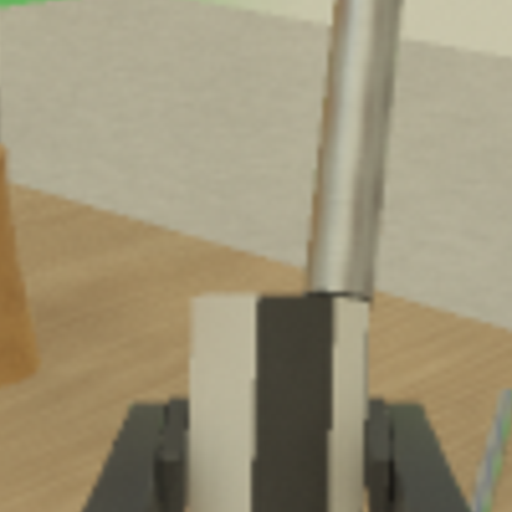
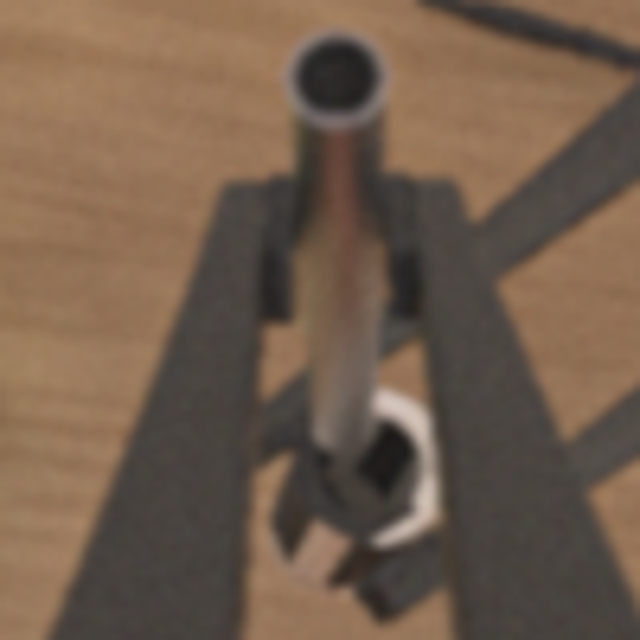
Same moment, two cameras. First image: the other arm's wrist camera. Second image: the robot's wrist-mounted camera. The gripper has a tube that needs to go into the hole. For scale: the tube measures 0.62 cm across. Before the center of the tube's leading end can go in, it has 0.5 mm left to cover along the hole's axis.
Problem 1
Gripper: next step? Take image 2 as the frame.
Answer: Tilt the tube's back end 6.5° right, pivoting on its tip. Shift the tube 3 mm right and 4 mm down in the image. Then slide it straight in.
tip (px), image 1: [337, 297]
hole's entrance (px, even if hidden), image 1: [281, 301]
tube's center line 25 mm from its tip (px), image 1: [366, 22]
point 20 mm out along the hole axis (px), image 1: [288, 74]
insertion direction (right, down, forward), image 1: [-0.03, 1.00, -0.05]
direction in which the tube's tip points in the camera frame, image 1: [-0.11, 0.98, -0.14]
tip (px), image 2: [344, 423]
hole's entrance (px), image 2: [371, 465]
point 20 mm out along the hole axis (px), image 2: [398, 420]
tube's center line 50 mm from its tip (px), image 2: [341, 274]
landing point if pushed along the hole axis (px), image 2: [343, 424]
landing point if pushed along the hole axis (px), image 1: [337, 303]
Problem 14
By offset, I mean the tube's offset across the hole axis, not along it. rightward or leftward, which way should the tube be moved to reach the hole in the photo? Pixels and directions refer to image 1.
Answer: leftward
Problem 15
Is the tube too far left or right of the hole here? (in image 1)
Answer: right
